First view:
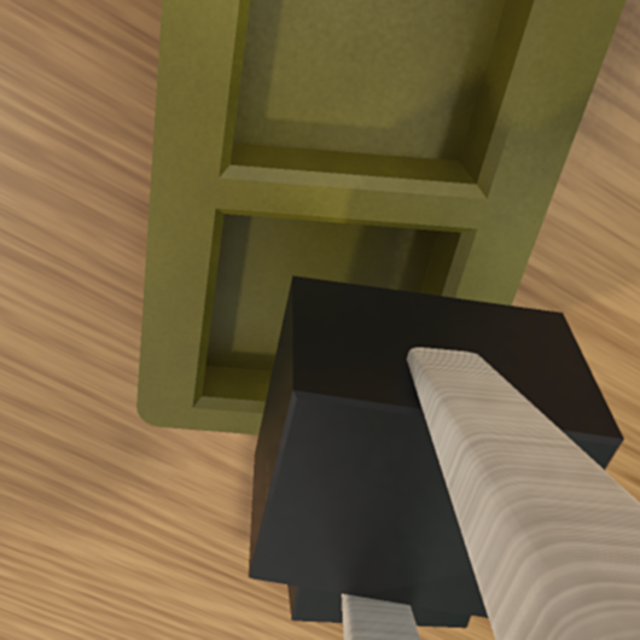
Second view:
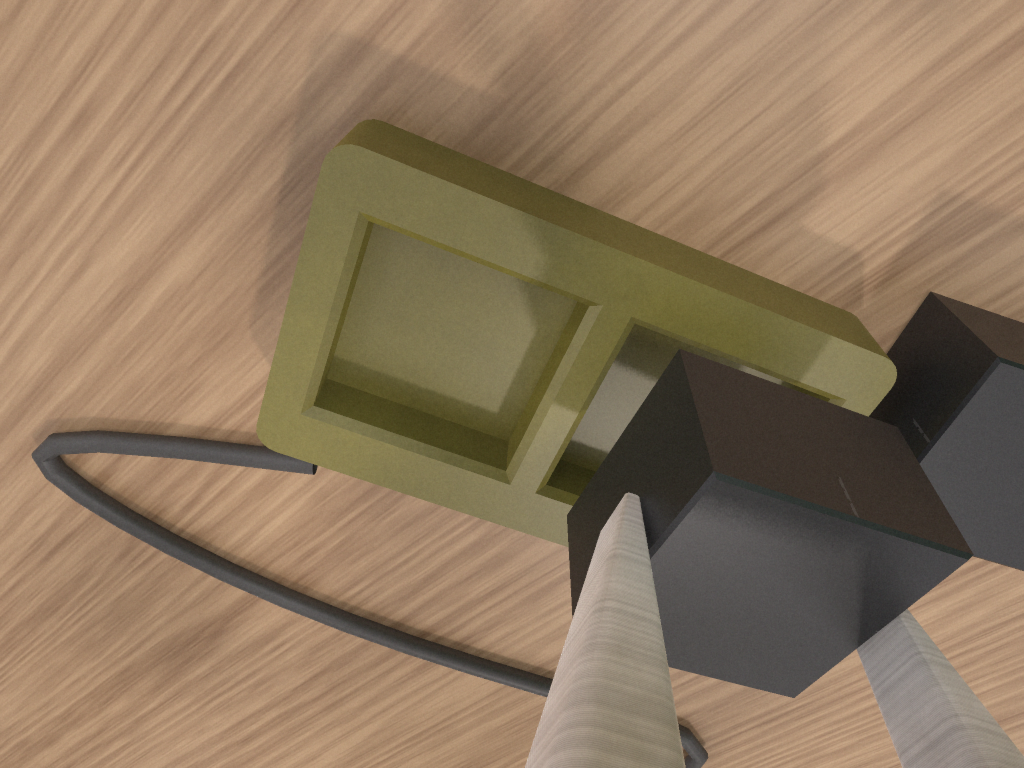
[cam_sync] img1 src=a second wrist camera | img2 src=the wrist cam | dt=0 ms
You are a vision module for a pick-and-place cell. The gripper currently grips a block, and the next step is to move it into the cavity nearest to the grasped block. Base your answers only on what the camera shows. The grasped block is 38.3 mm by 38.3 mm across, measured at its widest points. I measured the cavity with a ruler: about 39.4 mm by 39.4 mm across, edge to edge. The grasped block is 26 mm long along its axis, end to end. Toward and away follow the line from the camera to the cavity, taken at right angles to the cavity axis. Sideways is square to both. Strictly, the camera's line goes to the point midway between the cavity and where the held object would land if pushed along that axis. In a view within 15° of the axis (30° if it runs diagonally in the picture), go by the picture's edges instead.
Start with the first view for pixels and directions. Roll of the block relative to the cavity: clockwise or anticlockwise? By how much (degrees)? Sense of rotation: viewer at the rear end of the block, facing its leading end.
1° clockwise
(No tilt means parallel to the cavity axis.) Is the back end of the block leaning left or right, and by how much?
Left, 6°
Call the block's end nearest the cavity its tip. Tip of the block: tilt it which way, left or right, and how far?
6° to the left
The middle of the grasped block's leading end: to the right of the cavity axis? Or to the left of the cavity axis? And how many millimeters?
8 mm right
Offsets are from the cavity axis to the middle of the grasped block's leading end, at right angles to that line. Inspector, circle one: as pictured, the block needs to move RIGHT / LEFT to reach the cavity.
Left
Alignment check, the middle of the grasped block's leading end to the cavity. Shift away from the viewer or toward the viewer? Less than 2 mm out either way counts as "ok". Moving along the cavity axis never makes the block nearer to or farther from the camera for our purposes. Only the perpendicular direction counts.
toward
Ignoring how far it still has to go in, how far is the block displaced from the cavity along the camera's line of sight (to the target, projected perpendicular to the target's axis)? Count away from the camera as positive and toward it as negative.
+3 mm
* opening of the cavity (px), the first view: (322, 326)
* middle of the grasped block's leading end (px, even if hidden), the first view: (391, 388)
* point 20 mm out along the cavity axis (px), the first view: (340, 399)
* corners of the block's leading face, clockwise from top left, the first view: (295, 277), (555, 312), (473, 483), (258, 449)
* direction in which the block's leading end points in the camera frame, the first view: [0.14, -0.58, 0.80]
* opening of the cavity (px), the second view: (682, 449)
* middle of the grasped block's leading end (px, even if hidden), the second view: (721, 471)
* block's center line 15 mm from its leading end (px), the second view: (742, 543)
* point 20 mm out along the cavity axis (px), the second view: (700, 522)
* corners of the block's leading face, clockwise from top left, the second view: (680, 350), (890, 425), (754, 564), (571, 511)
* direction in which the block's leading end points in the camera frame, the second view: [0.02, -0.62, 0.79]
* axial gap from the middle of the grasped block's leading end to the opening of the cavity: 17 mm
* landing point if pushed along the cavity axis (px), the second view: (703, 413)
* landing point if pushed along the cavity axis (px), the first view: (371, 328)
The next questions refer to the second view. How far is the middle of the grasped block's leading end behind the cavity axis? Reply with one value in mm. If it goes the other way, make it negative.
-7
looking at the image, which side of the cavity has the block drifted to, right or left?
right
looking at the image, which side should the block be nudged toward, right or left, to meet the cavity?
left
